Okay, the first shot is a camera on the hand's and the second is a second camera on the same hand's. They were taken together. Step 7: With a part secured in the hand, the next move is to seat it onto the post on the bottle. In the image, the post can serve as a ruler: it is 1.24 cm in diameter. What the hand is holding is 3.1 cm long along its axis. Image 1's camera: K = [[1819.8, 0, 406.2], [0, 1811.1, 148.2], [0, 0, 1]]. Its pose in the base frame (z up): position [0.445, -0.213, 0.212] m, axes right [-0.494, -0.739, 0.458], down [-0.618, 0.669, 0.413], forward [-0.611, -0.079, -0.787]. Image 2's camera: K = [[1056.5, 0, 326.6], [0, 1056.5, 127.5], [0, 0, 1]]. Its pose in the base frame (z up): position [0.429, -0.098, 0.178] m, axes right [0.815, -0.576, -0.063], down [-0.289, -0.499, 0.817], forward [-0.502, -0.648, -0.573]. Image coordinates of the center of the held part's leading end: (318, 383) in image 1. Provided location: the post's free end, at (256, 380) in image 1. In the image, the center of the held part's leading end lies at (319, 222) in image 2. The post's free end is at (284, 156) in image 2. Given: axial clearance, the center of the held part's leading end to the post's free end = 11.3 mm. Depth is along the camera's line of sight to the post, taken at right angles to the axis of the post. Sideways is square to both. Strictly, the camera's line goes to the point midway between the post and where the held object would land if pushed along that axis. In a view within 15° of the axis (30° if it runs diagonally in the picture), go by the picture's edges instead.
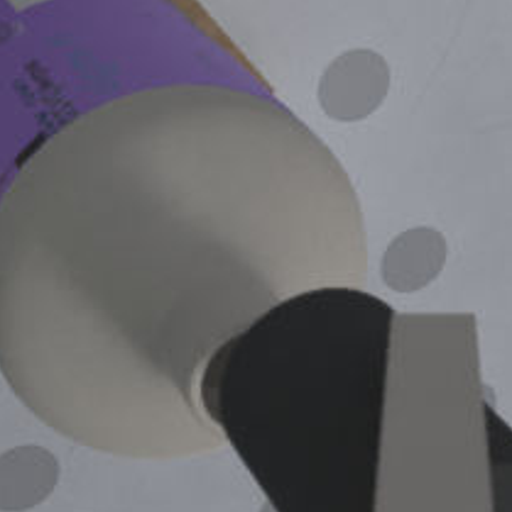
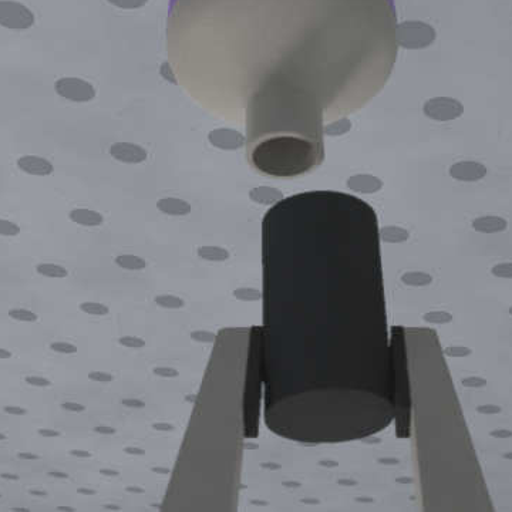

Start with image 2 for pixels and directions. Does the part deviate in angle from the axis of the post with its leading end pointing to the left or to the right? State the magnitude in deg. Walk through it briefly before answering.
Leading end at (319, 222)
30 mm back along its center line: (329, 412)
If it were straight, that would be at (327, 411)
The difference has a component of 1.7 px to the right
At about 7.55 px/mm, that's 1.7 / 7.55 = 0.2 mm
Its rear end leans asin(0.2 / 30) = 0° that way
=> 0°

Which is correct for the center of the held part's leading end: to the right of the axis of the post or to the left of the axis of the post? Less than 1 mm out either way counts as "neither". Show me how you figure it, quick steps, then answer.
Leading end at (319, 222), post at (284, 156)
Gap along the axis ≈ 11.3 mm
Pushed straight on, it lands at (316, 163)
Its miss has a component of 31.8 px to the right
Scale that way ≈ 6.4 px/mm
Offset = 31.8 / 6.4 = 5.0 mm
=> right

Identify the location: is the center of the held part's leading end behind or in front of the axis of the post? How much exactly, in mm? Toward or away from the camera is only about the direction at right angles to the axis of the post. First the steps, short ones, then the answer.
Image 2: leading end at (319, 222), post at (284, 156)
Image 1: leading end at (318, 383), post at (256, 380)
Let g be the gap along the axis, d the offset away from image 2's camera, and s the offset to the right in image 2
s ≈ 5.0 mm
In image 2 it looks 10.0 mm out along the axis: 0.79 g + 0.61 d - 0.01 s = 10.0
In image 1 it looks 4.0 mm across the axis (right is positive): 0.88 d + 0.47 s = 4.0
Solving: g = 11.3 mm, d = 1.9 mm
=> behind, 1.9 mm
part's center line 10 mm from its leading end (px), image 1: (364, 438)
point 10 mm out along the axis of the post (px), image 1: (294, 433)
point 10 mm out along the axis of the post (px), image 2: (285, 209)
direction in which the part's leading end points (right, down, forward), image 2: [-0.05, -0.78, 0.62]
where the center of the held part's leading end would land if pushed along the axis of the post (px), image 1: (273, 326)

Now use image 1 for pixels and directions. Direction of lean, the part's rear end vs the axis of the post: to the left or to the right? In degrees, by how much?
right, 1°
